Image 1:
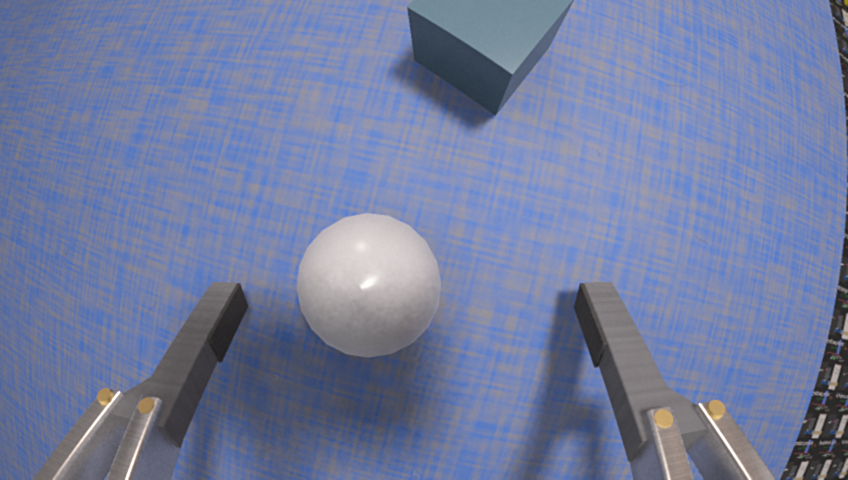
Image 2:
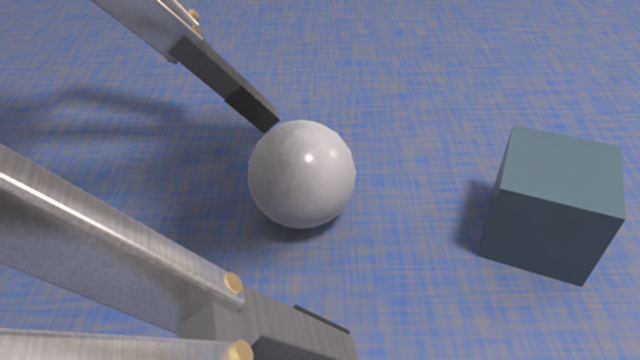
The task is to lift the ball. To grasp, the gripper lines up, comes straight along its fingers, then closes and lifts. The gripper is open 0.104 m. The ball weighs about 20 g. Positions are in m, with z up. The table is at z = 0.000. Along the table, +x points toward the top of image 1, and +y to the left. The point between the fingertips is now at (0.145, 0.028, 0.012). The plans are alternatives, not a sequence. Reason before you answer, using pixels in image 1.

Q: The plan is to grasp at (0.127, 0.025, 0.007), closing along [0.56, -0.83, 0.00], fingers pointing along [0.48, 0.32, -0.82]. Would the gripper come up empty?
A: Open fingertips: (287, 428) and (552, 260)
Their height above the table: 0.007 m
Way in: clear.
Between the pads: nothing. They close 0.003 m to the side of it.
Answer: Yes.

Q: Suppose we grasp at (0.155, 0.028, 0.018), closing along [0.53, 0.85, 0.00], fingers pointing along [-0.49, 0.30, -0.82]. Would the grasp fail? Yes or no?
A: Open fingertips: (256, 172) and (552, 359)
Their height above the table: 0.018 m
Way in: clear.
The fingers overlap it by 0.015 m from their tips.
Width at the pads: 0.036 m
Once gripped, the pads press on it about 20° from head-on.
Weight: about 20 g
Center of mass: (369, 285)
The pads can hold that.
Answer: No

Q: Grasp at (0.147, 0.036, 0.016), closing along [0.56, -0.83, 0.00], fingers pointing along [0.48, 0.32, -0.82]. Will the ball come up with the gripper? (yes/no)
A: Open fingertips: (244, 380) and (525, 193)
Their height above the table: 0.016 m
Way in: clear.
The fingers overlap it by 0.021 m from their tips.
Width at the pads: 0.039 m
Once gripped, the pads press on it head-on.
Weight: about 20 g
Center of mass: (369, 285)
The pads can hold that.
Answer: yes
